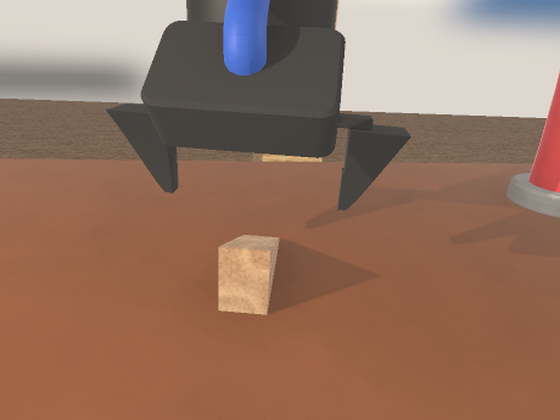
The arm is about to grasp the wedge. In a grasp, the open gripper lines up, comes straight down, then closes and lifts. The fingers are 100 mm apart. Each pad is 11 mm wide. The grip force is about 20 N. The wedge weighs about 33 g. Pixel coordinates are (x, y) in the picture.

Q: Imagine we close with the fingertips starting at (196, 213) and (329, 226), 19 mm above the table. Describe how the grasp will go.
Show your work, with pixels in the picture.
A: Way in: clear.
Between the pads: nothing. They close 12 mm short of it.
Answer: The fingers miss it, and close on air.
